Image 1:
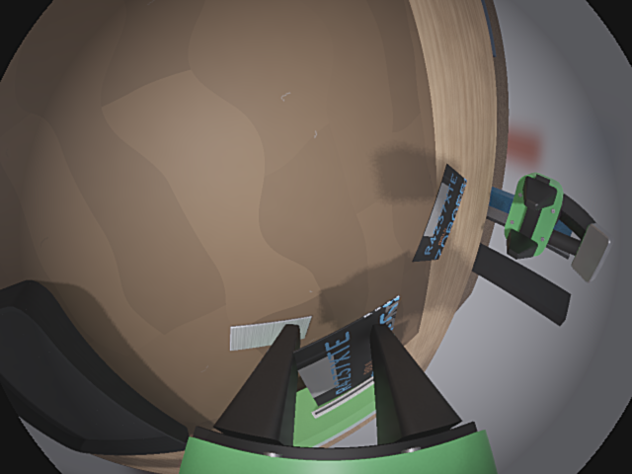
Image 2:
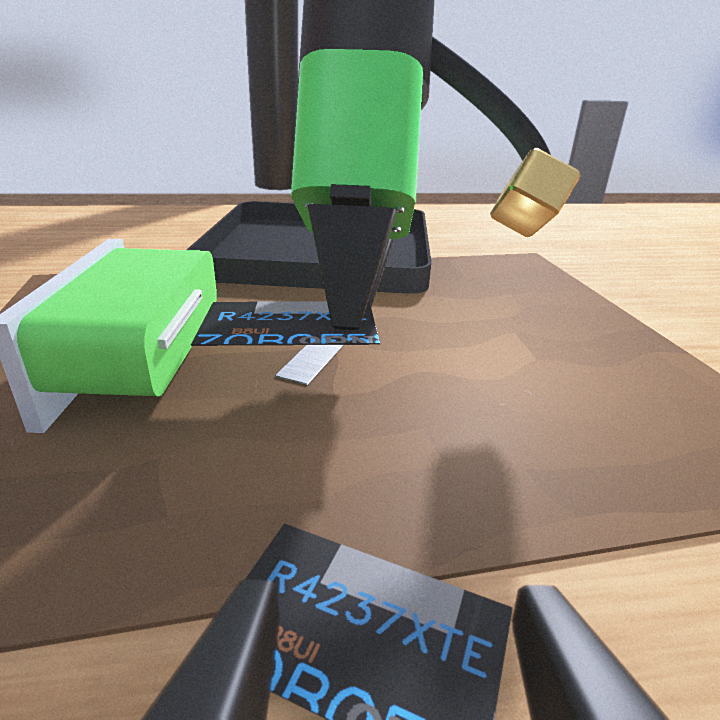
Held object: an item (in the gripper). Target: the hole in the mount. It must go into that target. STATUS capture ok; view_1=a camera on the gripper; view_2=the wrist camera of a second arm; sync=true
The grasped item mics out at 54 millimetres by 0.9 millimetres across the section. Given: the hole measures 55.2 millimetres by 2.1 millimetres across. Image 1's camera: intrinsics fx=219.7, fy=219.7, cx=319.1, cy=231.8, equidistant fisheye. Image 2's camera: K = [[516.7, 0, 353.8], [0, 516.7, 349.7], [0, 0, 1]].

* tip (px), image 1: (351, 388)
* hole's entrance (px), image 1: (347, 395)
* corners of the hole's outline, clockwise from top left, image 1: (314, 412), (375, 376), (376, 378), (316, 414)
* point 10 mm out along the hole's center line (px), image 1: (348, 391)
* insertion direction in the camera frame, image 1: [0.05, 0.88, 0.47]
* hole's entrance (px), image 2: (185, 316)
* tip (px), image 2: (202, 321)
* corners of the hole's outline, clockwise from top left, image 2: (200, 293), (201, 296), (167, 344), (167, 340)
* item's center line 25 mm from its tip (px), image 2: (253, 321)
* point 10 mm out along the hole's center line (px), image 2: (205, 317)
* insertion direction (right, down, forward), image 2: [-1.00, -0.04, 0.01]
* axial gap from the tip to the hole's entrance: 9 mm
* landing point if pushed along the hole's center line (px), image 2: (183, 321)
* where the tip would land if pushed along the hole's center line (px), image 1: (350, 392)

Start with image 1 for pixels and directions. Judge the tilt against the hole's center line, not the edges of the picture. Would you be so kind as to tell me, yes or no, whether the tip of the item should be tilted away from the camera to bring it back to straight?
No

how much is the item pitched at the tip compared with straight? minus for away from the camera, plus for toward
-3°

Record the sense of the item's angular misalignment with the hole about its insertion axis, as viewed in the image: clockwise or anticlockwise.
clockwise

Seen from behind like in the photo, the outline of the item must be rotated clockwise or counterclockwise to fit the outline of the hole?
counterclockwise

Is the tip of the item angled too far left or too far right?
Too far right

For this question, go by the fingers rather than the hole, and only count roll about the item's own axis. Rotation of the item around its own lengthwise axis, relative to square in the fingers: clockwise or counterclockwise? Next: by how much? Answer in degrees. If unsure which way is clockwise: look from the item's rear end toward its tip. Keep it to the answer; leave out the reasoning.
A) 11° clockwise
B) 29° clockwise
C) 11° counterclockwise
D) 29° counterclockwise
D

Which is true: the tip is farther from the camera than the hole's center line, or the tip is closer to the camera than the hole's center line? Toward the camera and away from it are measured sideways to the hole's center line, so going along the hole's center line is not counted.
farther

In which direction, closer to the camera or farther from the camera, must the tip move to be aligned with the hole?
closer
